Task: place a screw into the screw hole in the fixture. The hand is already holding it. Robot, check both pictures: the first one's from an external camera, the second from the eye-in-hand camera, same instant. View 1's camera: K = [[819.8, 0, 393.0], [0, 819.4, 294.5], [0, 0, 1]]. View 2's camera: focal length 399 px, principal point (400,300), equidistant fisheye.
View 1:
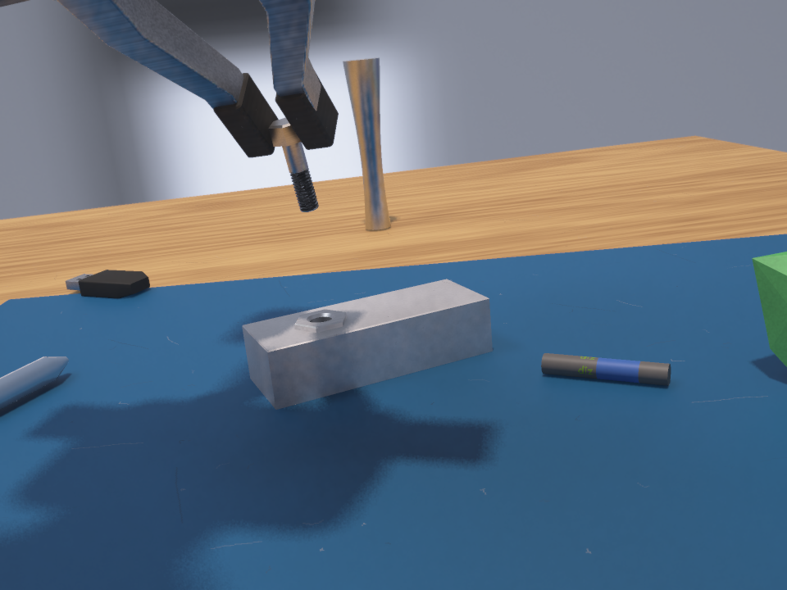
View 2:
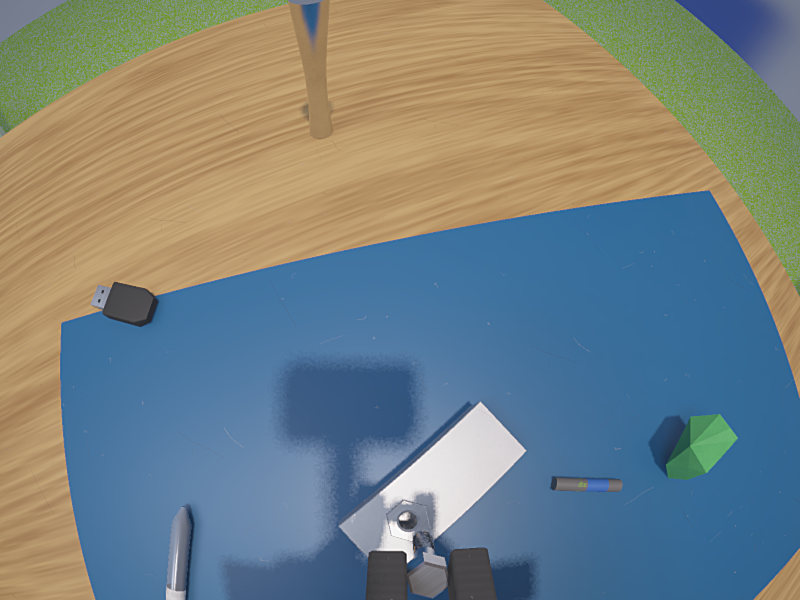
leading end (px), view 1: (309,208)
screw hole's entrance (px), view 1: (320,317)
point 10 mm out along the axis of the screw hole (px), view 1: (316,287)
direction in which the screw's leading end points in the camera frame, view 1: [0.21, 0.87, 0.44]
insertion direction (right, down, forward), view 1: [0.09, 0.95, 0.30]
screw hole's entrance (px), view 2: (408,521)
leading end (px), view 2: (422,539)
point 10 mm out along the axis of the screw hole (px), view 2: (411,525)
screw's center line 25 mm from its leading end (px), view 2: (428,577)
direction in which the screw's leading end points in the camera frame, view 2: [0.00, 0.20, 0.98]
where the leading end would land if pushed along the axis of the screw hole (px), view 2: (410,520)
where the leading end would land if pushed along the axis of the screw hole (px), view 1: (323,317)
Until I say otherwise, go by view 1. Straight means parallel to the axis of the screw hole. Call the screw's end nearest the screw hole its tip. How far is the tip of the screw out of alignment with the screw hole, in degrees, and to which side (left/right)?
8.0 degrees, right
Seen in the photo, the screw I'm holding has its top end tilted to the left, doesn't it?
Yes
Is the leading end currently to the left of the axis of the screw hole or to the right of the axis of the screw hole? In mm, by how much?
right, 1 mm
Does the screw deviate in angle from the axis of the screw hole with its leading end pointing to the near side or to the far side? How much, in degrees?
far side, 8.0 deg
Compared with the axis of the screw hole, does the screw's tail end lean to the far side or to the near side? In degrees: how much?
near side, 8.0 deg
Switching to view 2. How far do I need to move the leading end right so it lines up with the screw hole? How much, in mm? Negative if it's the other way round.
-1
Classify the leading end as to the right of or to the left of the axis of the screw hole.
right
